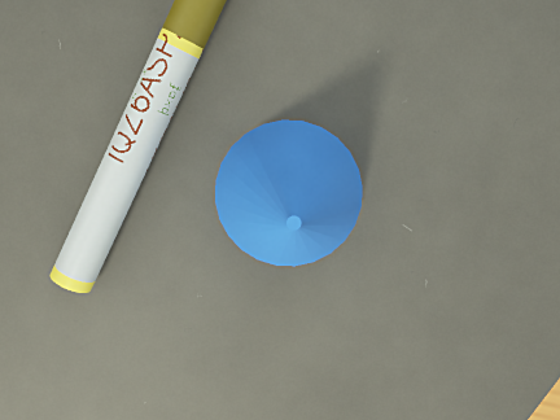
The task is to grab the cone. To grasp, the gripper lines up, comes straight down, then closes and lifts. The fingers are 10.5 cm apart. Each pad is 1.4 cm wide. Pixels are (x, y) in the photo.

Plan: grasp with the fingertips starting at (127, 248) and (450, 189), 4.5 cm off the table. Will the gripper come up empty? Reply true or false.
false
